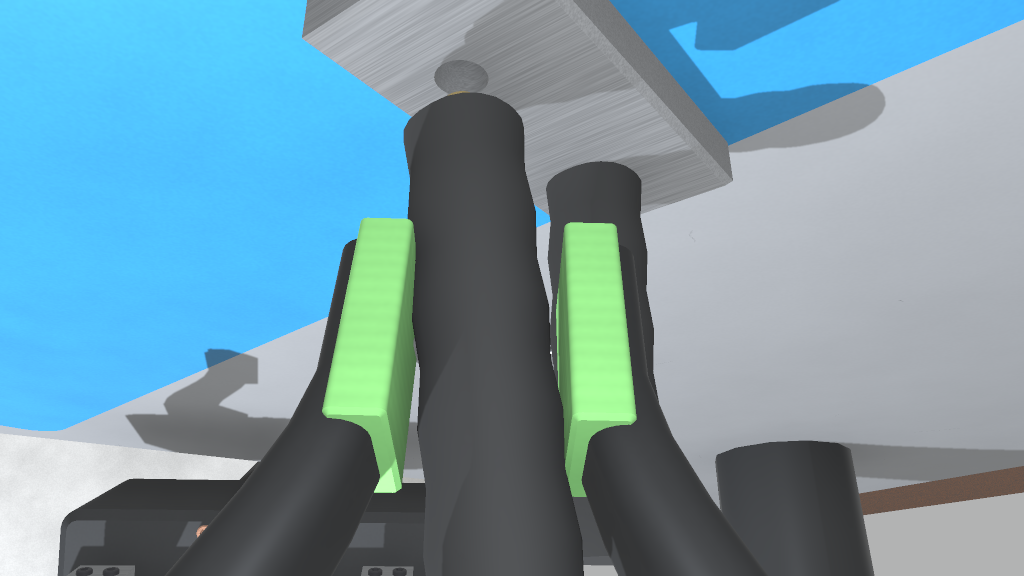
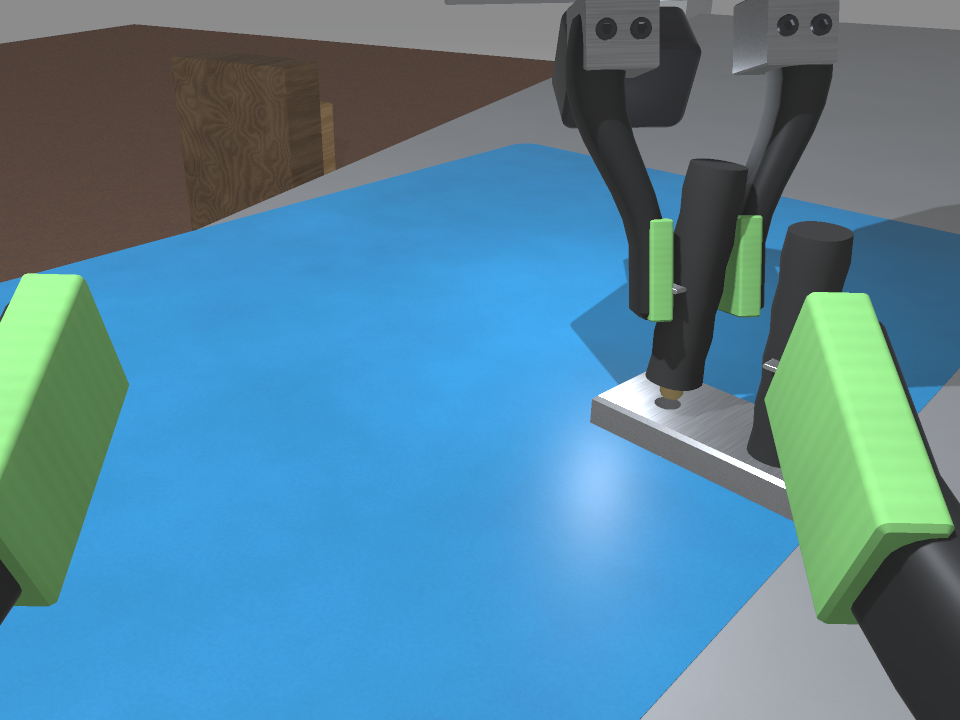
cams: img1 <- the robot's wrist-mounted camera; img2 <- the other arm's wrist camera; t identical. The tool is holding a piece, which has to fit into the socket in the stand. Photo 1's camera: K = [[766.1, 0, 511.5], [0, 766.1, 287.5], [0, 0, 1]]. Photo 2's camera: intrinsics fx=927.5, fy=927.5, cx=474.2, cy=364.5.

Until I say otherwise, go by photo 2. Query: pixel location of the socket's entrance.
[667, 403]

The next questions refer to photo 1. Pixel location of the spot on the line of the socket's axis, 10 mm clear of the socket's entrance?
[459, 143]

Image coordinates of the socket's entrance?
[461, 78]

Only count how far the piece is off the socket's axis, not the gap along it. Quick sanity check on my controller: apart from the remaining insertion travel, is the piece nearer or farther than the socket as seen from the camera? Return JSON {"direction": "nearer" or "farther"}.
{"direction": "farther"}

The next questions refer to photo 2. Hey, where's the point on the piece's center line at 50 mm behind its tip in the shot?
[709, 210]

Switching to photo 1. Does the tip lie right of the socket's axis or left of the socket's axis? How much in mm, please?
right, 0.1 mm

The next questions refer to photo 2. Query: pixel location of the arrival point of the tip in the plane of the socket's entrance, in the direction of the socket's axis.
[669, 405]

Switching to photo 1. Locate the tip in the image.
[461, 104]

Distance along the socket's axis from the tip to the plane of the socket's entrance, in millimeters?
3.0 mm

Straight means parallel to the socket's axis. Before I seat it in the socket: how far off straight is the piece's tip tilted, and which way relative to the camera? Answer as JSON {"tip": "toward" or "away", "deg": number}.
{"tip": "away", "deg": 3.7}

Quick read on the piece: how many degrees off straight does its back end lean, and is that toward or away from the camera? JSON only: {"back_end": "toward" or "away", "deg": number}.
{"back_end": "toward", "deg": 3.7}

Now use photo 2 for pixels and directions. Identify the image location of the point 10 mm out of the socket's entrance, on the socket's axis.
[671, 369]

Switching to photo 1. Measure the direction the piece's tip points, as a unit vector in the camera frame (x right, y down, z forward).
[-0.10, -0.88, 0.46]

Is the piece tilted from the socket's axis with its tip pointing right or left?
left

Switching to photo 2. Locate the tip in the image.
[670, 395]

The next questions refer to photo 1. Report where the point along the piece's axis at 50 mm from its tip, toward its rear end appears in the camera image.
[497, 495]

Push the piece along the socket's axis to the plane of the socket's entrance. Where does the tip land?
[461, 85]

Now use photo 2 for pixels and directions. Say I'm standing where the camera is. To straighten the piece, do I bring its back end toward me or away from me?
Toward
